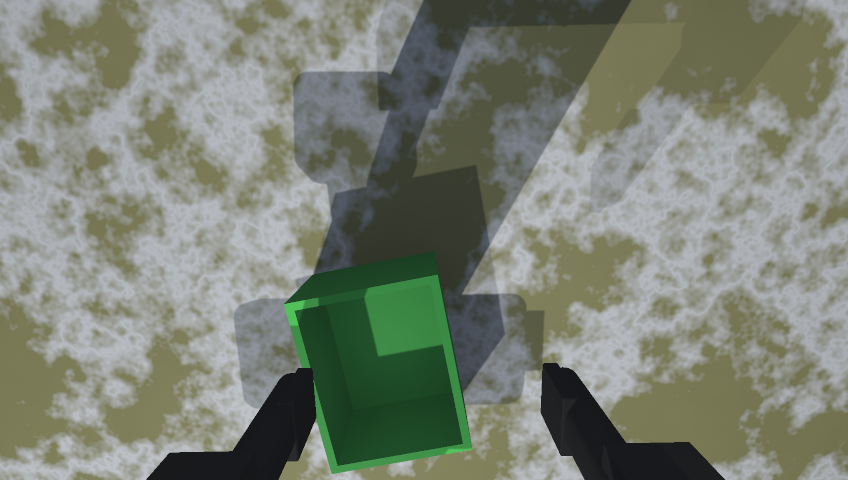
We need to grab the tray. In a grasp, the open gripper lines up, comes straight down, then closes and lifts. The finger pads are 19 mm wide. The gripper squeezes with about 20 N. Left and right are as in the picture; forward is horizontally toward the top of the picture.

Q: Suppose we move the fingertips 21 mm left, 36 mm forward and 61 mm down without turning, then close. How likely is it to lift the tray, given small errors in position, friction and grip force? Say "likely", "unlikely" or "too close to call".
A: too close to call
